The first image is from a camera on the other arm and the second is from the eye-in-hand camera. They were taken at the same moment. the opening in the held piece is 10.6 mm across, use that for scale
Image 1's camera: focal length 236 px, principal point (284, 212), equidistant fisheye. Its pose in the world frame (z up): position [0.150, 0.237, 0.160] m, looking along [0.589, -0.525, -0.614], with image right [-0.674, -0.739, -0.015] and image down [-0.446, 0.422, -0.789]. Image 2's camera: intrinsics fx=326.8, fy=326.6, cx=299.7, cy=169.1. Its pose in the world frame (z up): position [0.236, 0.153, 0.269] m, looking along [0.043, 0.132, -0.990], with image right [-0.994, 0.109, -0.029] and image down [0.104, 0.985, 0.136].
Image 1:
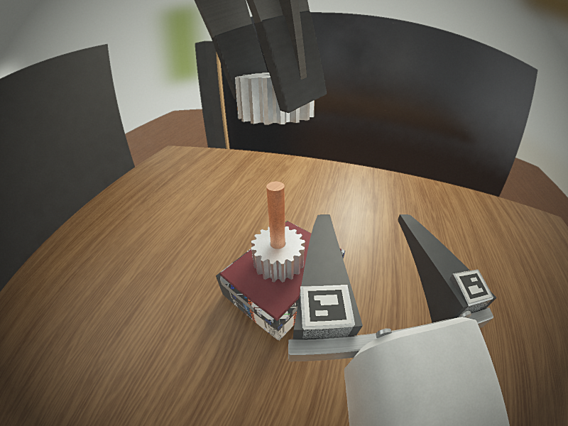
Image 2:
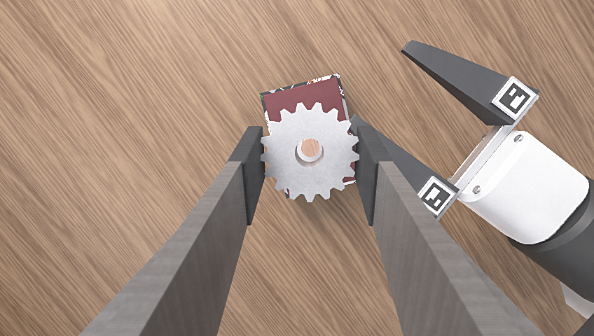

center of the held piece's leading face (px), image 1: (276, 114)
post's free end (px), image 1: (275, 186)
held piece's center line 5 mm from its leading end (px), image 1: (275, 104)
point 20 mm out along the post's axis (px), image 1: (274, 152)
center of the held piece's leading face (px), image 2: (309, 149)
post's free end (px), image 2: (310, 147)
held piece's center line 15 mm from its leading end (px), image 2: (309, 152)
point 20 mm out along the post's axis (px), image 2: (310, 150)
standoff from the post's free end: 39.8 mm
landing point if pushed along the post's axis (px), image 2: (309, 143)
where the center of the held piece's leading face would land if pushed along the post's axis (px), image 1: (278, 184)
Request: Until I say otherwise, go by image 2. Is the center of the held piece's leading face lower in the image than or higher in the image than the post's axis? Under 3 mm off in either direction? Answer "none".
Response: none
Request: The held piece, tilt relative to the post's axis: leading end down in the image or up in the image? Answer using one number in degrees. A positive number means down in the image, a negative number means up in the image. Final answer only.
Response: +0.2
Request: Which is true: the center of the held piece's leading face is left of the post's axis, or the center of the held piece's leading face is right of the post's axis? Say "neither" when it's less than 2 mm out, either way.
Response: neither
